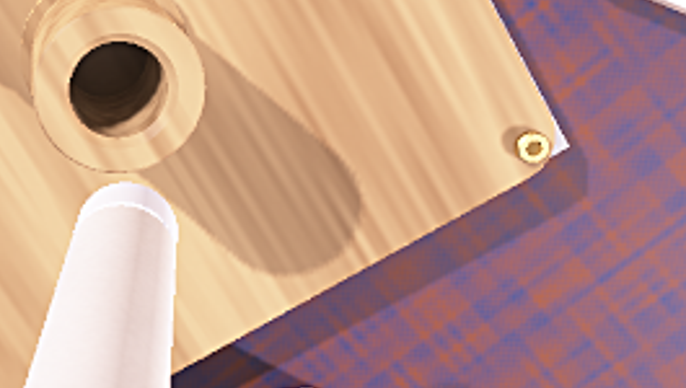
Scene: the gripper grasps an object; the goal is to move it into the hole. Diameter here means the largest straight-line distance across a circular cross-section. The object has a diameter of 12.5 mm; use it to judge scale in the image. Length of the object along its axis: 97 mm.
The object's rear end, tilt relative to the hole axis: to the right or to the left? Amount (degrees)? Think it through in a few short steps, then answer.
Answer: Leading end at [127, 227]
30 mm back along its center line: [109, 328]
If it were straight, that would be at [154, 328]
The difference has a component of 43.5 px to the left
At about 10.06 px/mm, that's 43.5 / 10.06 = 4.3 mm
Its rear end leans asin(4.3 / 30) = 8° that way, so its leading end points to the right
So: left, 8°
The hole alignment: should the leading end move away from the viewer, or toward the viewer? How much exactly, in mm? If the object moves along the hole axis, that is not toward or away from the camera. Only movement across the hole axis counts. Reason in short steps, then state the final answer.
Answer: Leading end at [127, 227], hole at [118, 92]
Gap along the axis ≈ 22.4 mm
Pushed straight in, it lands at [113, 175]
Its miss has a component of 78.1 px away from the viewer
Scale that way ≈ 6.62 px/mm
Offset = 78.1 / 6.62 = 11.8 mm
So: toward, 11.8 mm
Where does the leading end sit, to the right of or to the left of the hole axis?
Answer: left
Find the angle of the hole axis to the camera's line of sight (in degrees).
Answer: 13°
